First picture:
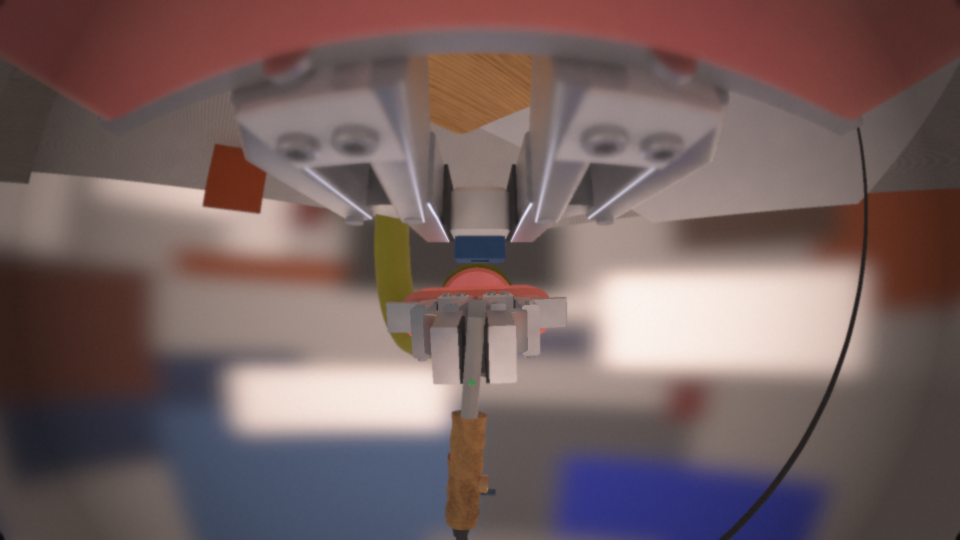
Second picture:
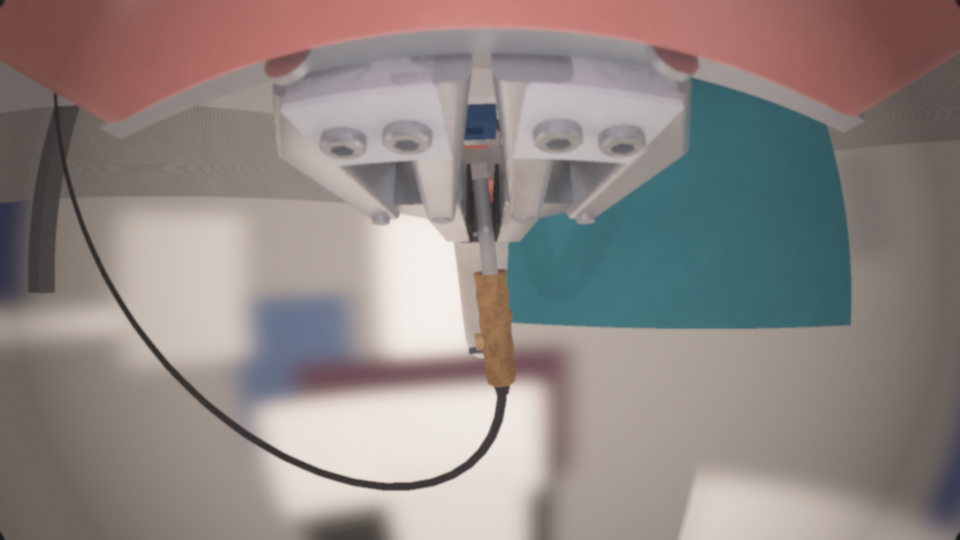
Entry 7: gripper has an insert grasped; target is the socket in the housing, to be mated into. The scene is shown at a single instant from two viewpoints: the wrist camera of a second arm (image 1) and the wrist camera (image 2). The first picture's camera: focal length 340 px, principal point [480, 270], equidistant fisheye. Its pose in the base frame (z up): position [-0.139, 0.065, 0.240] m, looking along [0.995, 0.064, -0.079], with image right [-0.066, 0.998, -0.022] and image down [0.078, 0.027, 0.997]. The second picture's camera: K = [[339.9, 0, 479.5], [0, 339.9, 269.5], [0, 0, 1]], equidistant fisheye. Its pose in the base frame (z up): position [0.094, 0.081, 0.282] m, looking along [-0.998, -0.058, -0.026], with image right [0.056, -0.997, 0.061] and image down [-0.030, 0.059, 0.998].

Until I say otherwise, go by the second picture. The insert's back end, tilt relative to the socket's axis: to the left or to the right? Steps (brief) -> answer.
Tip at [477, 164]
50 mm back along its center line: [493, 301]
If it were straight, that would be at [483, 305]
The difference has a component of 10.2 px to the right
At about 2.82 px/mm, that's 10.2 / 2.82 = 3.6 mm
Its back end leans asin(3.6 / 50) = 4° that way, so its tip points to the left
Answer: Right

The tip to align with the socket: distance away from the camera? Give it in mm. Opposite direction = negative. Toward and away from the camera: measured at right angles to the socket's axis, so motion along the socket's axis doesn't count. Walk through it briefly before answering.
The second picture: tip at [477, 164], socket at [474, 131]
The first picture: tip at [477, 301], socket at [479, 260]
Let g be the gap along the axis, d the offset away from the second picture's camera, and s the offset to the right in the second picture
s ≈ 0.8 mm
In the second picture it looks 12.2 mm out along the axis: 0.9 g + 0.43 d = 12.2
In the first picture it looks 13.7 mm out along the axis: 1.0 g - 0.1 d = 13.7
Solving: g = 13.7 mm, d = -0.3 mm
Answer: 0.3

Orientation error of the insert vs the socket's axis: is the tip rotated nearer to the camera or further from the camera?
Nearer

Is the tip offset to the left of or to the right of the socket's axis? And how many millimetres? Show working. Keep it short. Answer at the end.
Tip at [477, 164], socket at [474, 131]
Gap along the axis ≈ 13.8 mm
Pushed straight in, it lands at [476, 130]
Its miss has a component of 2.0 px to the right
Scale that way ≈ 2.7 px/mm
Offset = 2.0 / 2.7 = 0.7 mm
Answer: Right, 0.7 mm

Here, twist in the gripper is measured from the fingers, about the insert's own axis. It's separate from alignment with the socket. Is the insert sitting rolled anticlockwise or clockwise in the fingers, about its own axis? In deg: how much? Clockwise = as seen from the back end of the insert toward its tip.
Unclear from this view: probably between 24 degrees clockwise and 5 degrees anticlockwise. I'd look again from closer, or from another side.
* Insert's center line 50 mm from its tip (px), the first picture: [467, 444]
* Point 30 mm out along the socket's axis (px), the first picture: [479, 348]
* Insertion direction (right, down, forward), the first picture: [0.00, -1.00, 0.07]
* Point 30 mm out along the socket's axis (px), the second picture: [477, 208]
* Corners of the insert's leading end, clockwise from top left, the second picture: [469, 164], [486, 162], [485, 165], [470, 167]
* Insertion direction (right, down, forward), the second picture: [-0.04, -1.00, 0.03]
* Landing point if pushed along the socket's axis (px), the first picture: [477, 261]

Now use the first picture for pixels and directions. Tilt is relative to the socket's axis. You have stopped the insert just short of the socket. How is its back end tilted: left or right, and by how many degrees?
Left, 4°

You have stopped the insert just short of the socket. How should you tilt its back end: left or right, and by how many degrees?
Right, 4°

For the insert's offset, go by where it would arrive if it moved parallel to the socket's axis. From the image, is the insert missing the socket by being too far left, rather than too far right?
Yes

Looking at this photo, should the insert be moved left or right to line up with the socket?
It should be moved right.

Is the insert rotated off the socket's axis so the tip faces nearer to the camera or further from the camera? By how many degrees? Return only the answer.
Further, 9 degrees
